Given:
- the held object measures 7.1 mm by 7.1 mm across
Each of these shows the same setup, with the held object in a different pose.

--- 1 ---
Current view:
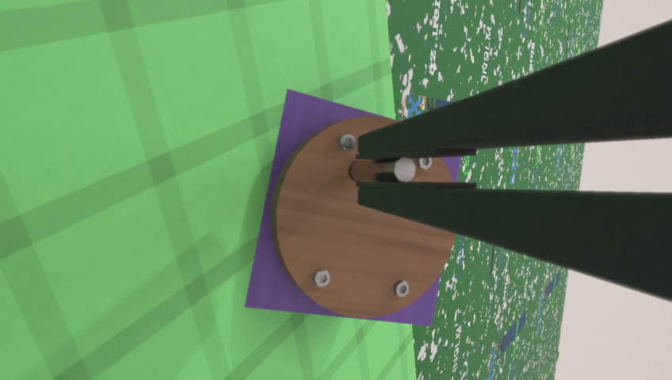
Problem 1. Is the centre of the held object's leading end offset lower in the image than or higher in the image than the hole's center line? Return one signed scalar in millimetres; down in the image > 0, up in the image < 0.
0
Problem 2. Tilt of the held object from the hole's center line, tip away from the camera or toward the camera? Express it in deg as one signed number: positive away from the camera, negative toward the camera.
0.0
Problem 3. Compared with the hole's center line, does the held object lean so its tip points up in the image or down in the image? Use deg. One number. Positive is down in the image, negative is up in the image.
0.1
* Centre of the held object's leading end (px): [360, 171]
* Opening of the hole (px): [357, 171]
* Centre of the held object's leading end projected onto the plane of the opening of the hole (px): [357, 171]

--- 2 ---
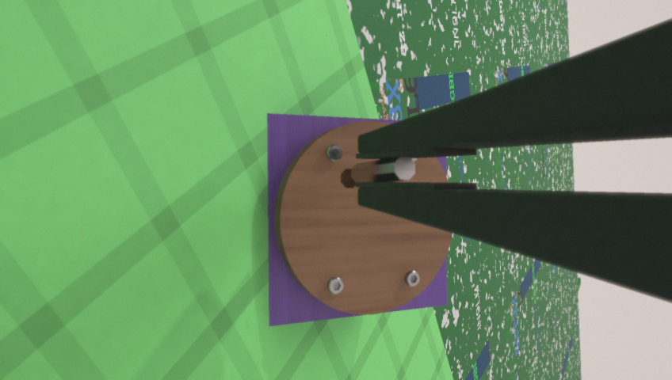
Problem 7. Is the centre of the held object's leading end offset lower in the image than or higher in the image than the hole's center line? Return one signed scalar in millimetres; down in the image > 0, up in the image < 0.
-1
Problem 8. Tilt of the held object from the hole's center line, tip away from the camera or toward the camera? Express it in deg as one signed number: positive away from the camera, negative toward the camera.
-0.1
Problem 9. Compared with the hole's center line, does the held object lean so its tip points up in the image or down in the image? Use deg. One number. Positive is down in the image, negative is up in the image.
1.4
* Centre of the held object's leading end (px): [360, 173]
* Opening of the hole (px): [349, 178]
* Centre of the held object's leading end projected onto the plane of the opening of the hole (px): [349, 174]

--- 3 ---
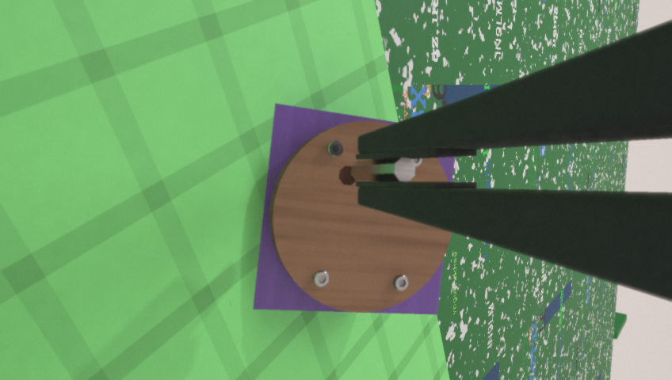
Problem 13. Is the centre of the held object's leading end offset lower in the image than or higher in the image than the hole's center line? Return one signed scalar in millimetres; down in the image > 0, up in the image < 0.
-2
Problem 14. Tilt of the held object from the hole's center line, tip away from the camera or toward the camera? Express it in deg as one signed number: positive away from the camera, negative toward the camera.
-5.7
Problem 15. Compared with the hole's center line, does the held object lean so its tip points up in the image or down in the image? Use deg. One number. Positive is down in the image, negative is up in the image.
1.2
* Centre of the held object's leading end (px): [360, 171]
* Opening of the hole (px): [348, 175]
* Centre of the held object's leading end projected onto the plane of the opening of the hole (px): [349, 170]

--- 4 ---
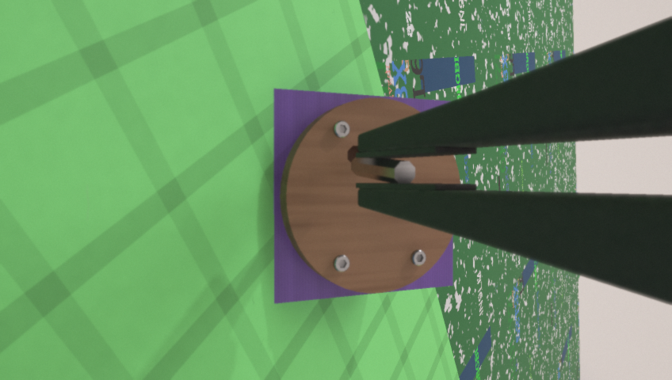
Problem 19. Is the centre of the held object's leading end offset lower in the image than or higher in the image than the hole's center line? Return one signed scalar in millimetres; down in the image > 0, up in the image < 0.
4
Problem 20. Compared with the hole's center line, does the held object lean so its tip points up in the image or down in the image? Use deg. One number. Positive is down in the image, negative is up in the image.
-5.4
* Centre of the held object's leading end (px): [360, 165]
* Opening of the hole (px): [356, 155]
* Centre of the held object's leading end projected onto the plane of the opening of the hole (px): [352, 166]

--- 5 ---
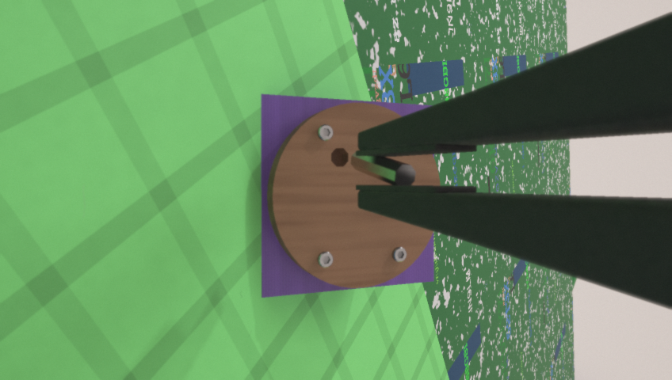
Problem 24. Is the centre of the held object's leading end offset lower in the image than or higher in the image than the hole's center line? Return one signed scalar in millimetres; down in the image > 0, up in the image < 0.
2
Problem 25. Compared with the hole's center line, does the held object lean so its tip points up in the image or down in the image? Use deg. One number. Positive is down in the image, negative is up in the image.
-11.1
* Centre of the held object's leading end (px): [359, 159]
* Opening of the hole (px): [339, 157]
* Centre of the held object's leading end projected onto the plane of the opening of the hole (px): [339, 161]

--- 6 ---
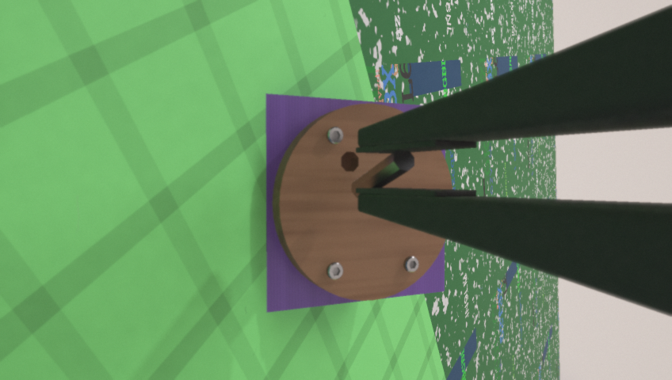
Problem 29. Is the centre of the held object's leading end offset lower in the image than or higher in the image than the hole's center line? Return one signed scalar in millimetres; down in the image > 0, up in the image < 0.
10
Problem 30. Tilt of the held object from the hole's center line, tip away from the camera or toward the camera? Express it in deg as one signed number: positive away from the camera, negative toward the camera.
1.3
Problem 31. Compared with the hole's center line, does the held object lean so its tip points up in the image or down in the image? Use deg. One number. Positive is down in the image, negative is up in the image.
18.0
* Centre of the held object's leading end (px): [360, 189]
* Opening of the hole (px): [349, 161]
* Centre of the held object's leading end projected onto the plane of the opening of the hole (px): [352, 188]

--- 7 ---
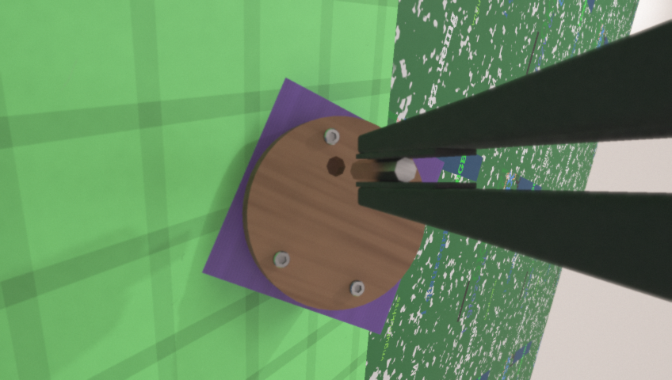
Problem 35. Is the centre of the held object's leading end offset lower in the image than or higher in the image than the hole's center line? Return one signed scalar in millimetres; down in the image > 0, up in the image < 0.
2
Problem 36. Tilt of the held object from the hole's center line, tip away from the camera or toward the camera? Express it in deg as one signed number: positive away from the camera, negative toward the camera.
-0.9
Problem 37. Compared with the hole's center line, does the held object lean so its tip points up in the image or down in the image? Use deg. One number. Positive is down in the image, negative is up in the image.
-0.5
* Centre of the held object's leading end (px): [359, 170]
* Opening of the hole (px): [336, 166]
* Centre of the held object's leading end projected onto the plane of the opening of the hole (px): [345, 171]

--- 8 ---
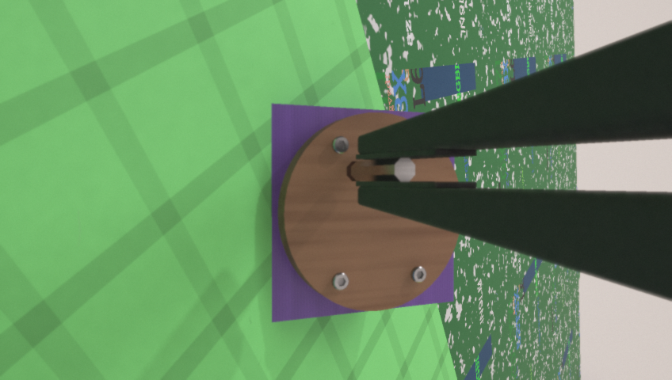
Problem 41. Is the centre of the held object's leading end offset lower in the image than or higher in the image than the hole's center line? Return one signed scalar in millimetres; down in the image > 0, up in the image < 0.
0
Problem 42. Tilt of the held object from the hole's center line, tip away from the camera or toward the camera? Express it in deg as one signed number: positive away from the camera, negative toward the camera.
0.0
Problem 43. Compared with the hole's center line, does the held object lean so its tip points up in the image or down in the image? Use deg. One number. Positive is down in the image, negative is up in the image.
0.0
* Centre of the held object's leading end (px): [360, 171]
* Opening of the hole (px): [355, 171]
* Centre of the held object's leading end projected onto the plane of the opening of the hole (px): [355, 171]
